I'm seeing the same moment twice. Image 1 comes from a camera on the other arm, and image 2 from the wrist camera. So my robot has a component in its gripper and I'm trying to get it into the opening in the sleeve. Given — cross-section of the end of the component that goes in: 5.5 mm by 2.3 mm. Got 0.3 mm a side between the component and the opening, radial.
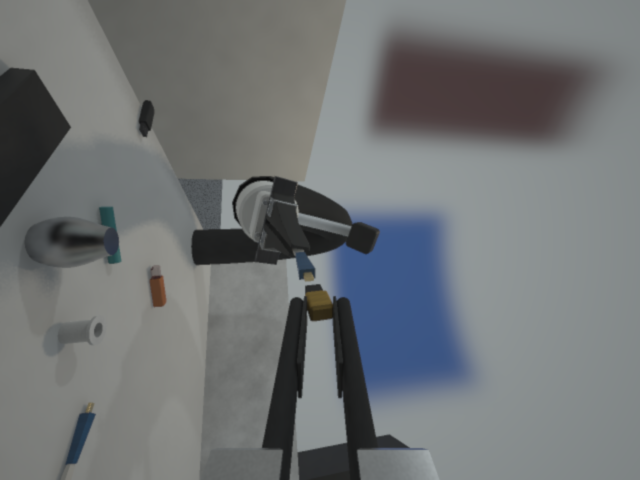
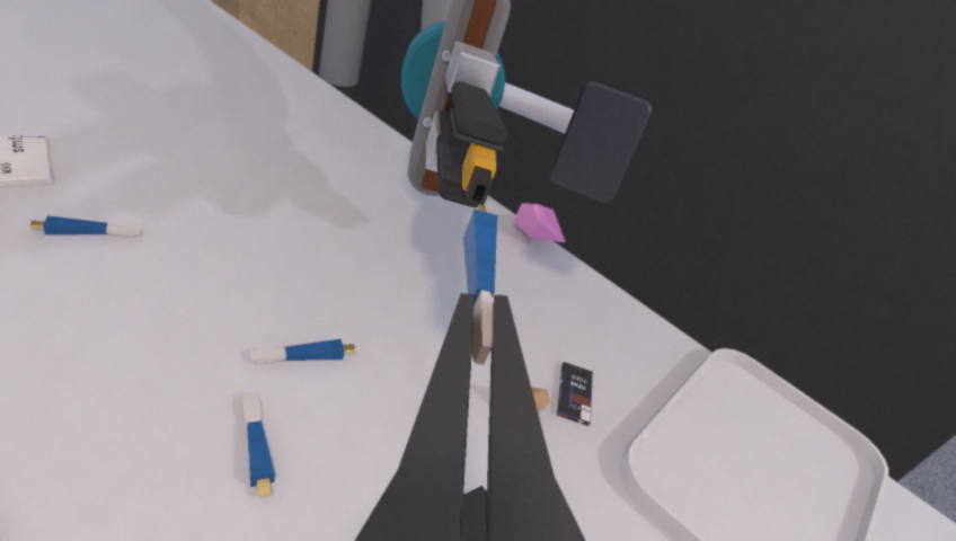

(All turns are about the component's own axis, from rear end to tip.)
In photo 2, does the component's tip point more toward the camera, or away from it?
away
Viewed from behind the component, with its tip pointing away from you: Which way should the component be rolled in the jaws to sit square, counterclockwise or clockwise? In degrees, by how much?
17° counterclockwise
